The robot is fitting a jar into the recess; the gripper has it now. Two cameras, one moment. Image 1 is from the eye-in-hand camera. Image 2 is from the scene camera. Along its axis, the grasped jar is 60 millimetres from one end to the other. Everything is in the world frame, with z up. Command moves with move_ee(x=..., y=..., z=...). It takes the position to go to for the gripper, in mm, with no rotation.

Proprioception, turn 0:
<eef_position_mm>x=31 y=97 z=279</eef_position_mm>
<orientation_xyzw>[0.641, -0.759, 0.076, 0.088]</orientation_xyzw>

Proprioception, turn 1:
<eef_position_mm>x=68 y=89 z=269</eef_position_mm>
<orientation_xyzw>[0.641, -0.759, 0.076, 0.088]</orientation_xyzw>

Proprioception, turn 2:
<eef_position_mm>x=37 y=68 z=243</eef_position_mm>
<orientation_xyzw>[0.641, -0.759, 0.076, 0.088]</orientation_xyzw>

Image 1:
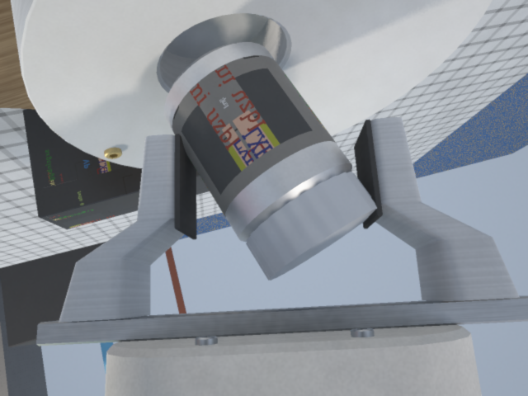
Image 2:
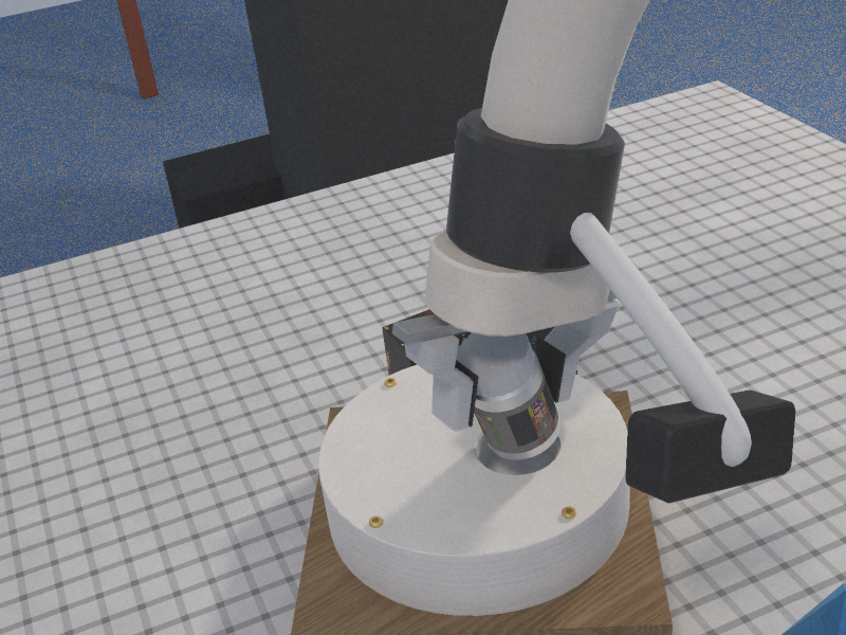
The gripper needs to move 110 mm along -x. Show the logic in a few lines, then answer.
Now at x=37 y=68 z=243
Move by x=-110 y=0 z=0
x: 37 - 110 = -73
y: 68 + 0 = 68
z: 243 + 0 = 243
Final answer: move_ee(x=-73, y=68, z=243)
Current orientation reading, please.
[0.641, -0.759, 0.076, 0.088]
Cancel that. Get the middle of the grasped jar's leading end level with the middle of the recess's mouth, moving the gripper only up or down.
move_ee(x=37, y=68, z=236)
